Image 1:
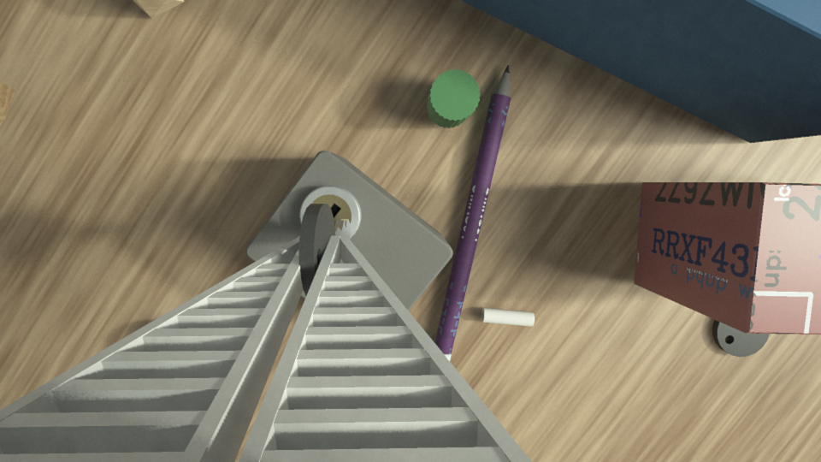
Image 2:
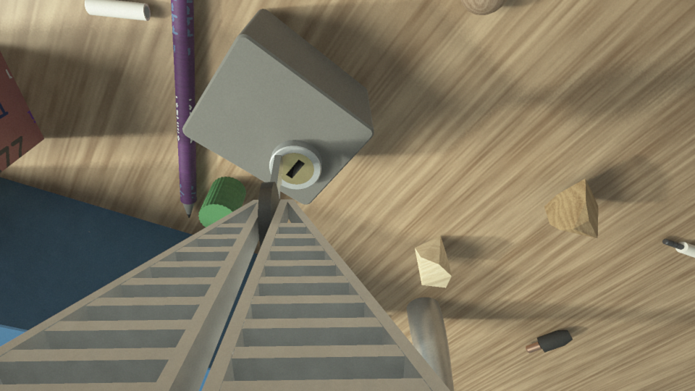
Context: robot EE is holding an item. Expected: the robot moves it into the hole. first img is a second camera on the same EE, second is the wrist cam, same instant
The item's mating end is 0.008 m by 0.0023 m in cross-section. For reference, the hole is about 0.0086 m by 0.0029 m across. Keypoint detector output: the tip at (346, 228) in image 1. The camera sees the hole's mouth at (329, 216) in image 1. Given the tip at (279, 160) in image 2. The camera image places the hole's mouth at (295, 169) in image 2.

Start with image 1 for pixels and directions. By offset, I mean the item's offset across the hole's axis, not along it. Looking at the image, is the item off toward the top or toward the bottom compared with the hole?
It's off toward the bottom of the image.

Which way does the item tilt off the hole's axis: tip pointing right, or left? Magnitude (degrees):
Right, 3 deg

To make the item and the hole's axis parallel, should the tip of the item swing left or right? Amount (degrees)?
Left, 3 deg

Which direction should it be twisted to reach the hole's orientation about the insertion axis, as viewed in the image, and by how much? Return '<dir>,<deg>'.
clockwise,38

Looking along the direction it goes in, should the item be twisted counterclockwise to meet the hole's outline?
No.

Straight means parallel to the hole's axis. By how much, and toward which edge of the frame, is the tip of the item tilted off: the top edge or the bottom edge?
3° toward the top edge

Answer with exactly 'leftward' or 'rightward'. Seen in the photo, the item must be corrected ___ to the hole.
leftward
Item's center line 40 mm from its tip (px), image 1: (315, 254)
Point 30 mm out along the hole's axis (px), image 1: (310, 225)
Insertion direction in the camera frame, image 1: [-0.02, -0.11, 0.99]
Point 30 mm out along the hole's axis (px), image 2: (286, 221)
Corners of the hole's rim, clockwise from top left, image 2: (298, 159), (305, 163), (292, 178), (285, 174)
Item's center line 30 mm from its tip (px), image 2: (272, 208)
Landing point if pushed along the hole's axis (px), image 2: (279, 160)
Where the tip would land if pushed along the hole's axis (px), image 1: (346, 228)

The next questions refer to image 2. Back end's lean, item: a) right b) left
a

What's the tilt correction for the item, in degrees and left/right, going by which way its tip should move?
3° right

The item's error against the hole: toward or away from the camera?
Toward
